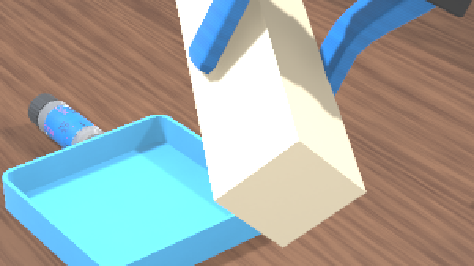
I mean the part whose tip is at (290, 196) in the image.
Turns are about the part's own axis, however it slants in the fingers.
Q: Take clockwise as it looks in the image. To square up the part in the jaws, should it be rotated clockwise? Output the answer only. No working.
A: No
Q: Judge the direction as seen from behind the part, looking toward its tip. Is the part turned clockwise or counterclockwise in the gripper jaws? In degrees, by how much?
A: Counterclockwise, 16 degrees
